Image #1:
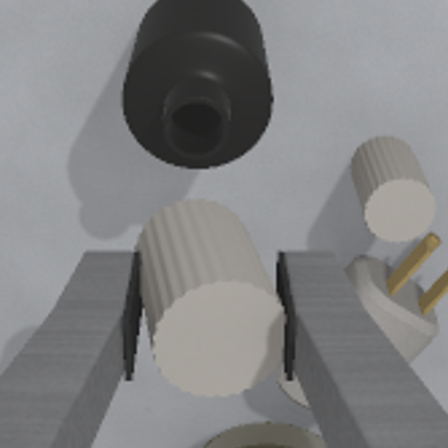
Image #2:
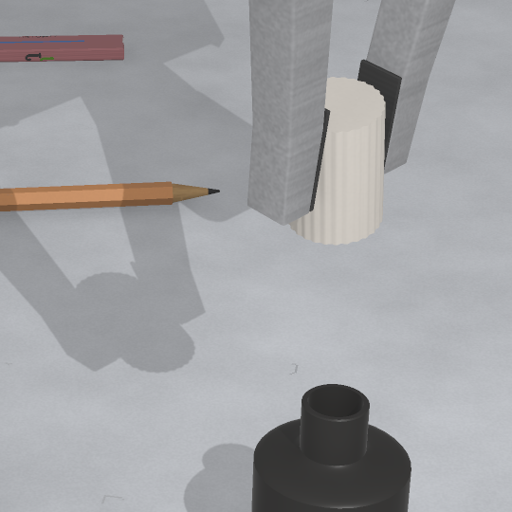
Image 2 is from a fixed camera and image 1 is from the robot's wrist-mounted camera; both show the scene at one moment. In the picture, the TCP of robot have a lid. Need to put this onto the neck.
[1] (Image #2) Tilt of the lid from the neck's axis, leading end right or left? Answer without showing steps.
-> Right
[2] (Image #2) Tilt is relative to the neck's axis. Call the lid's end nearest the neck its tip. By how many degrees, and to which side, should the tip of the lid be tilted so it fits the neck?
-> 3° to the left
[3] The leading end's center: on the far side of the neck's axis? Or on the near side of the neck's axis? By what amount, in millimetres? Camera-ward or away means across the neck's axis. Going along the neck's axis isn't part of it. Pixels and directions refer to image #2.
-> 1.8 mm to the far side
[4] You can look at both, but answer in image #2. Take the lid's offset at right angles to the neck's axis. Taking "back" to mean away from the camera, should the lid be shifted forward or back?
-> forward
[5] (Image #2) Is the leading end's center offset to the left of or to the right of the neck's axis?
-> Left
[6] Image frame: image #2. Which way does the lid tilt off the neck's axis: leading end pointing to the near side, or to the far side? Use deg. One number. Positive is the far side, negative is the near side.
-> 10
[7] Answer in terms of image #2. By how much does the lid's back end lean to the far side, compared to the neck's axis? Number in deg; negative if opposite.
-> -10
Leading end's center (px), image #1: (192, 252)
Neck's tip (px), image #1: (196, 128)
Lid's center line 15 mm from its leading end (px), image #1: (207, 297)
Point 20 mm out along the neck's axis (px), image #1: (194, 171)
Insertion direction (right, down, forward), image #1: [0.00, -0.57, 0.82]
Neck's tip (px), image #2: (335, 401)
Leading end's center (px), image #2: (334, 215)
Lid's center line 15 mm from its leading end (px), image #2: (334, 155)
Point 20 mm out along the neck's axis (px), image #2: (340, 321)
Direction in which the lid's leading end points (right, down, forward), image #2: [0.10, 0.79, 0.60]
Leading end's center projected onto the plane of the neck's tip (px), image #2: (323, 396)
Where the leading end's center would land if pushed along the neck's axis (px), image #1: (196, 142)
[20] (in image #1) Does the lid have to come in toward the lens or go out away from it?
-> in
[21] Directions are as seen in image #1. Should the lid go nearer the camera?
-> Yes
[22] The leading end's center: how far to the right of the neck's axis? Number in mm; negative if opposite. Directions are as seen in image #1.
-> 0.2
